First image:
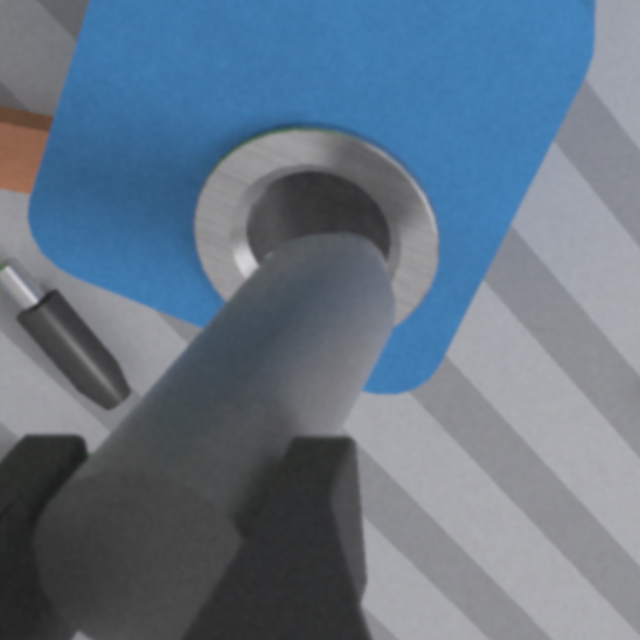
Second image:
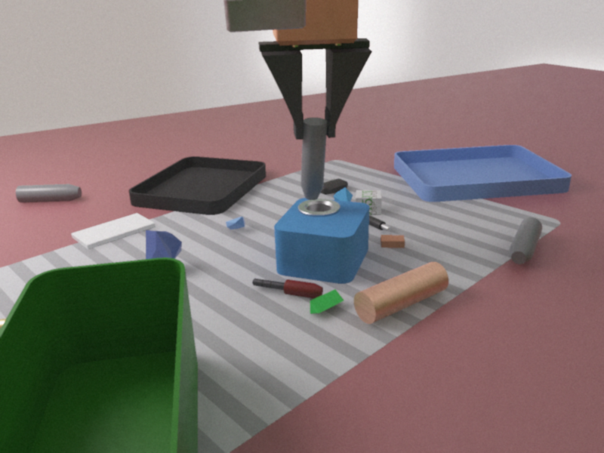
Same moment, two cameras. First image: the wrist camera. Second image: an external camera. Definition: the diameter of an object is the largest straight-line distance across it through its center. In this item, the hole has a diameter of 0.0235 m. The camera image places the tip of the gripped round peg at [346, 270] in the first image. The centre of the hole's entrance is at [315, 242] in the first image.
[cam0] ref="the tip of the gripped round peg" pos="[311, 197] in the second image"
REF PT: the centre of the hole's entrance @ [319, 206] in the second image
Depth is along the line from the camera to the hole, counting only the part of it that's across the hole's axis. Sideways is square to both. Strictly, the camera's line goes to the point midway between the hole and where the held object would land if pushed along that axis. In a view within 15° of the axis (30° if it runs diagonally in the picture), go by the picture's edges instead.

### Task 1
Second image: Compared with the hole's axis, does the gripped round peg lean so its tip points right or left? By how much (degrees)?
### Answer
4 degrees left
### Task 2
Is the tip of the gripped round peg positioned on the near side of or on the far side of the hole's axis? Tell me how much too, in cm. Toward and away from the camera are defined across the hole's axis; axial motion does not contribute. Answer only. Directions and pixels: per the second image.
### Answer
0.13 cm to the near side
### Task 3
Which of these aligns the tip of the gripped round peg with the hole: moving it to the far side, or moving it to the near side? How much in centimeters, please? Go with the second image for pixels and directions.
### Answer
0.13 cm to the far side
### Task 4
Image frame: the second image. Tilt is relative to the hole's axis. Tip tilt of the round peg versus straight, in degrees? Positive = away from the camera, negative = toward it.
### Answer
+6°
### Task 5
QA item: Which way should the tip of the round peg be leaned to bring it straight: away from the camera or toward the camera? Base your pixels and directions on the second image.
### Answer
The tip should be leaned 6° toward the camera.
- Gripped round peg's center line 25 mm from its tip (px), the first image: [297, 342]
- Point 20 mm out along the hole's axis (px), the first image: [284, 305]
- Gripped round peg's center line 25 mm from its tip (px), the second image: [312, 172]
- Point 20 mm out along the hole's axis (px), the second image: [318, 186]
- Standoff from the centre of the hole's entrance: 0.99 cm
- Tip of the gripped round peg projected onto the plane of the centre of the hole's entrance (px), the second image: [311, 206]
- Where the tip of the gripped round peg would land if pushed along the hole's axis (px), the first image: [359, 241]
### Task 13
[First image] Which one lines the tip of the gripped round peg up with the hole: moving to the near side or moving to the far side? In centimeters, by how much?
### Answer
0.35 cm to the far side
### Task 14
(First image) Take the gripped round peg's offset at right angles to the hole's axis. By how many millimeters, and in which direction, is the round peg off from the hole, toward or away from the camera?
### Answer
3.5 mm toward the camera
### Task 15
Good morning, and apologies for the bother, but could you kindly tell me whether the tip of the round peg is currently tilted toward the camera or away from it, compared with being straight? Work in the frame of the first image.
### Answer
Away
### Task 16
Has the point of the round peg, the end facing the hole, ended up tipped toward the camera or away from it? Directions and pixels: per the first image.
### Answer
Away from it
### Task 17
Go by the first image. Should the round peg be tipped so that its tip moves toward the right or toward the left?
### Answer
Its tip should move toward the left.
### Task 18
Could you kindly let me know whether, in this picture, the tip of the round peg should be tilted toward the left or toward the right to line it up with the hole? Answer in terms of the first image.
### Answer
The tip should be tilted toward the left.
